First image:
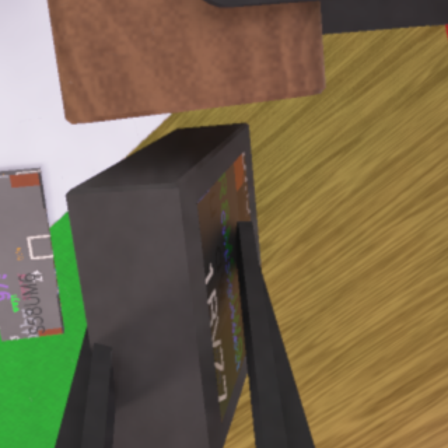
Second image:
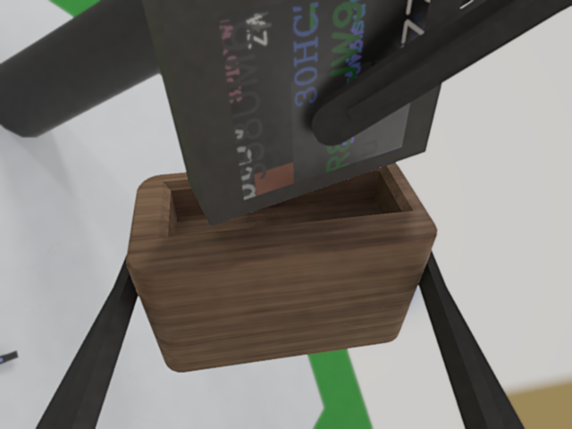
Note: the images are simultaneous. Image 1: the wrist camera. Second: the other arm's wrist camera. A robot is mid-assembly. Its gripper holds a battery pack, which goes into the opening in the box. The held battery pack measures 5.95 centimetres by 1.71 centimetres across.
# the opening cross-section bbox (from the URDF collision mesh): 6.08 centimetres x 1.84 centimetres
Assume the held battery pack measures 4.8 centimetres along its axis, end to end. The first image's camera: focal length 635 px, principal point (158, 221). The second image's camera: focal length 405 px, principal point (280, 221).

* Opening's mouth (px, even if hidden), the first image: (170, 104)
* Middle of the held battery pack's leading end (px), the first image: (176, 148)
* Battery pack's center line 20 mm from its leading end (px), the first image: (188, 252)
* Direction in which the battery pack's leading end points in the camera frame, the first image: [-0.12, -0.96, -0.26]
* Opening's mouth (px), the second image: (283, 195)
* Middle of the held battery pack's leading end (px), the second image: (310, 169)
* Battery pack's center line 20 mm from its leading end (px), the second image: (310, 97)
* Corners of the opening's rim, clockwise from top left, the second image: (169, 185), (380, 165), (403, 206), (166, 231)
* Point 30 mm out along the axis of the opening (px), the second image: (284, 89)
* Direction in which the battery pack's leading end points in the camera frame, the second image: [0.05, 0.72, 0.69]
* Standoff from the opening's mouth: 7.8 mm
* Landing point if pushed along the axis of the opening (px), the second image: (308, 193)
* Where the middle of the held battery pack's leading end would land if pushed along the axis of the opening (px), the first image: (170, 105)
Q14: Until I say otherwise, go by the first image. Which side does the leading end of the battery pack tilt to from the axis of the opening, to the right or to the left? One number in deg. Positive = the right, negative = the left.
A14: 0.0
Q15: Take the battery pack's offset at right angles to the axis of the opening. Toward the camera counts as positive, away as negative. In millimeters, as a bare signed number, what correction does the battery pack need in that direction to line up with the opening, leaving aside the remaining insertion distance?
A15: -7.0
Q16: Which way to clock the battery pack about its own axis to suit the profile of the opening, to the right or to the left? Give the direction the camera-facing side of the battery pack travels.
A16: Right
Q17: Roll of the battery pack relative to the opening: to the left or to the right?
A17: Left
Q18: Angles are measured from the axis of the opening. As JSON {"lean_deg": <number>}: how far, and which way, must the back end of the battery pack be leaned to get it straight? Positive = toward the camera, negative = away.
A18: {"lean_deg": 2.9}
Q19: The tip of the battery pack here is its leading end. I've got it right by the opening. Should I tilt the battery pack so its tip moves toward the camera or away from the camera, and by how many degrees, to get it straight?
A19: Tip away from the camera, 2.9°
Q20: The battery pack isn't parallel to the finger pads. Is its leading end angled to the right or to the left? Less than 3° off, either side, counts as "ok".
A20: Left
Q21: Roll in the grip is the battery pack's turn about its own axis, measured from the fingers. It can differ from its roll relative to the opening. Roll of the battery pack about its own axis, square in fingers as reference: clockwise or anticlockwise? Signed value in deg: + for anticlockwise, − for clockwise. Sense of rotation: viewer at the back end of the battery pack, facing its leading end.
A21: 15.5
